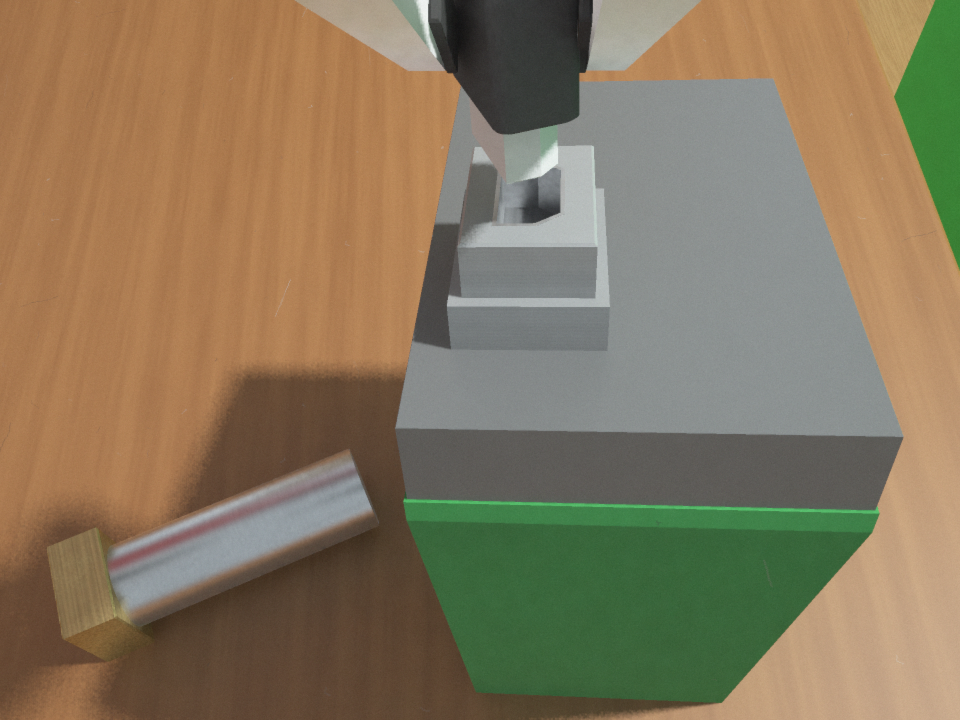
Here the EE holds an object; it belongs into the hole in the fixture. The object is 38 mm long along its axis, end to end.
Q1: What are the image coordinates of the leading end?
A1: (516, 152)

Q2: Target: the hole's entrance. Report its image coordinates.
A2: (530, 191)

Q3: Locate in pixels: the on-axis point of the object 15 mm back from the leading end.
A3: (510, 49)

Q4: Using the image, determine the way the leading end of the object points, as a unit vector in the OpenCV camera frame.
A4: [0.08, 0.76, 0.65]

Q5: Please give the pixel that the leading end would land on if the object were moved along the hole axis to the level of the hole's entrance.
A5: (517, 199)

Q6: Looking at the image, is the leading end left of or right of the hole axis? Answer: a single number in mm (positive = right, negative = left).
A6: -1.9

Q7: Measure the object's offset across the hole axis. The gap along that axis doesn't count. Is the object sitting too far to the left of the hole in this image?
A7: Yes

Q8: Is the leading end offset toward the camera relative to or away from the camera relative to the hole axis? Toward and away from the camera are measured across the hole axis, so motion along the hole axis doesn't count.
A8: Toward

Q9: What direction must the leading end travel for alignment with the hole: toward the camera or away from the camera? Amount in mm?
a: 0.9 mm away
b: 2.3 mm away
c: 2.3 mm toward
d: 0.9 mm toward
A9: b

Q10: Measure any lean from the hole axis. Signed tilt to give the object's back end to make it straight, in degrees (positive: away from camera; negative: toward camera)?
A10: -2°

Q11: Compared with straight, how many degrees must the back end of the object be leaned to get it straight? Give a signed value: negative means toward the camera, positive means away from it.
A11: -2°

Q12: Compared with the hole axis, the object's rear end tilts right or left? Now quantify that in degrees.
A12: 1° left

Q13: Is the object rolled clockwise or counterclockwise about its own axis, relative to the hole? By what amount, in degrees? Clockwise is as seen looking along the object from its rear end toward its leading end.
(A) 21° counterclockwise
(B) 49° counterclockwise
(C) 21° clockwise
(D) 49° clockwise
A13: A

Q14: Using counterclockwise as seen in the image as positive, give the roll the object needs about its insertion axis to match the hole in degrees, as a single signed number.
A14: -21
